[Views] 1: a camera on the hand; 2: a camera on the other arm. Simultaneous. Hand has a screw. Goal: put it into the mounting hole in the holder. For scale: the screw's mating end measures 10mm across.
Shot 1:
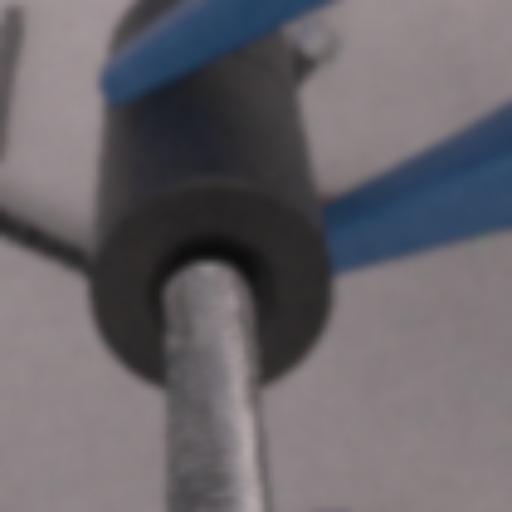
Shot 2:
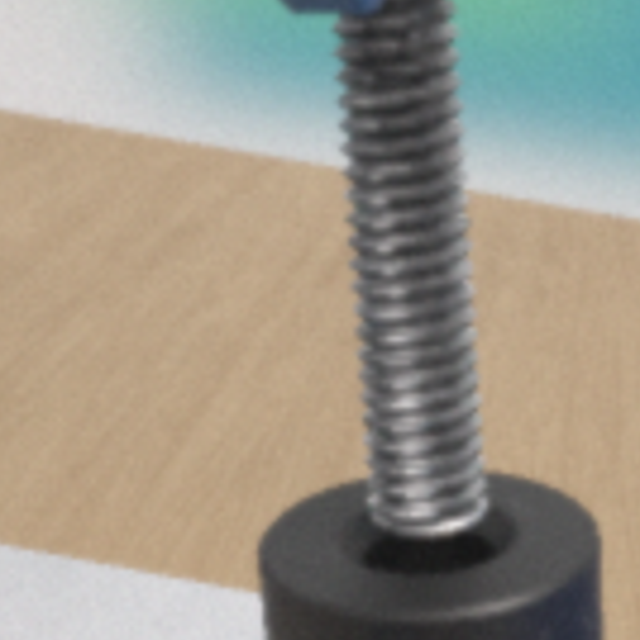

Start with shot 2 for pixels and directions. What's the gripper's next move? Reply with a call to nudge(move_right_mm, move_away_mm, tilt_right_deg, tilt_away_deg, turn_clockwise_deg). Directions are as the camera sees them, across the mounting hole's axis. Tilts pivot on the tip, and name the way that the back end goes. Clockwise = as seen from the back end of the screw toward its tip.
nudge(-0.2, -0.5, 0, 0, 0)
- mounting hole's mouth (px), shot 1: [211, 293]
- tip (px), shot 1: [207, 301]
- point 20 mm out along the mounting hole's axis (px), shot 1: [217, 388]
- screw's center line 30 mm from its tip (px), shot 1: [216, 455]
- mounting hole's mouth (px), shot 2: [427, 534]
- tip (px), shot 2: [428, 513]
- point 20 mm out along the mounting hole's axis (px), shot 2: [413, 306]
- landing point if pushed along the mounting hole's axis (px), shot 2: [429, 531]
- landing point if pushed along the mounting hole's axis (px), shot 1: [207, 294]
